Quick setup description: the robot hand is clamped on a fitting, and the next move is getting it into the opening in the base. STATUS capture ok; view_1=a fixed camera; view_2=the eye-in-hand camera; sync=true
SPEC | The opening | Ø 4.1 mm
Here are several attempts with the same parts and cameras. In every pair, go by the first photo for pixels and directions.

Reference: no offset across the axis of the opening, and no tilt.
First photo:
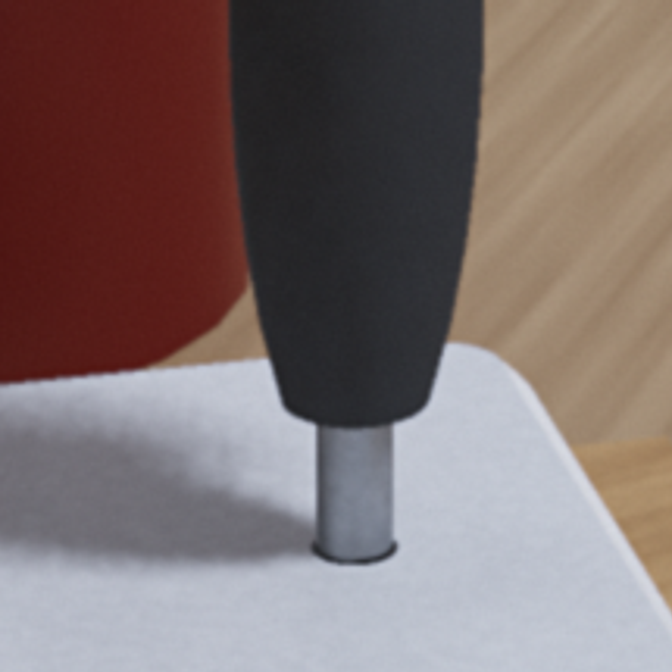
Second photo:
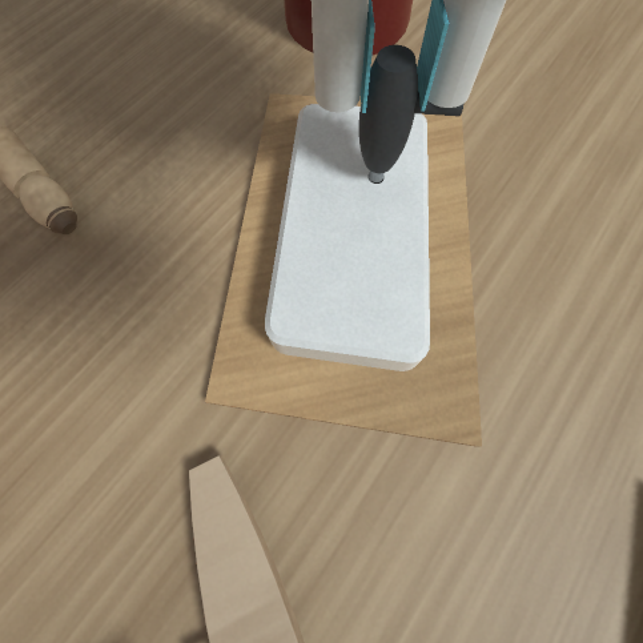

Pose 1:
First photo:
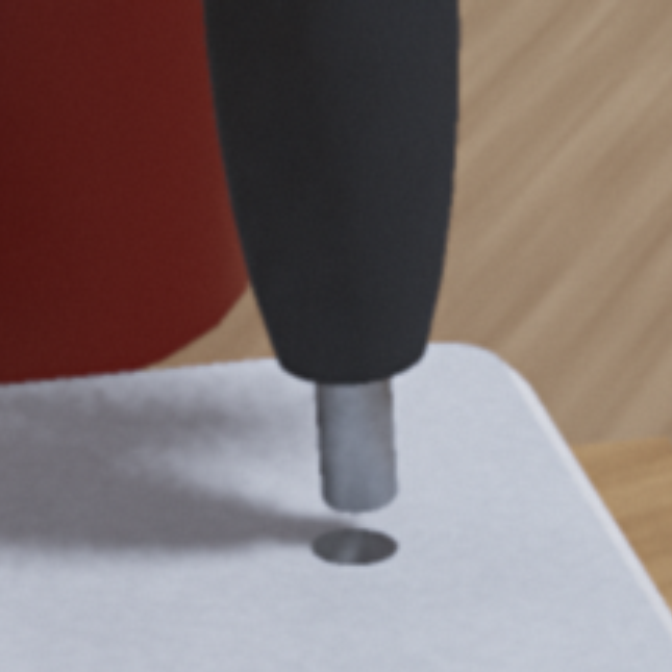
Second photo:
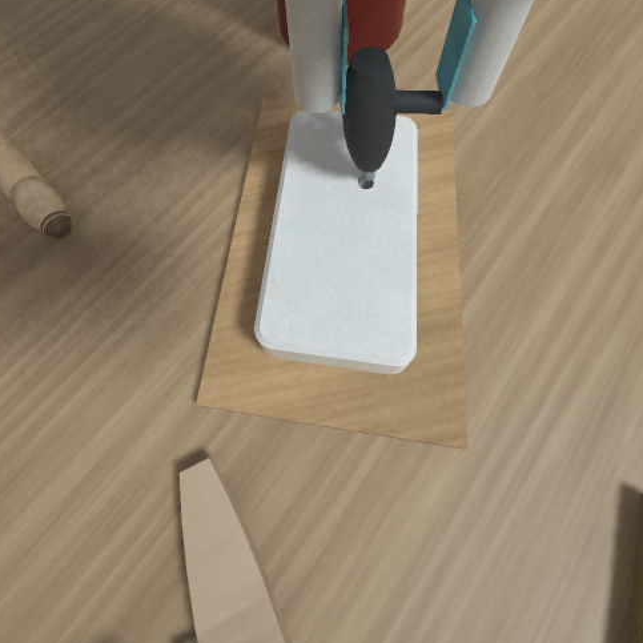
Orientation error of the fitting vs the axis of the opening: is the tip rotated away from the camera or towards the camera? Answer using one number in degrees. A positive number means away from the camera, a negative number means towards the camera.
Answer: 2
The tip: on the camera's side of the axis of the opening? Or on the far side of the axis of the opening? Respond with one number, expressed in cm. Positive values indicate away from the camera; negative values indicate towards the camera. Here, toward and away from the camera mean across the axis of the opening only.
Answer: 0.11
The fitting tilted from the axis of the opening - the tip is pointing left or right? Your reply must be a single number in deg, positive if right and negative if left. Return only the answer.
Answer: 3
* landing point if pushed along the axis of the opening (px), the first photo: (359, 537)
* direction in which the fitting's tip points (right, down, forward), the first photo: [0.12, 0.83, 0.54]
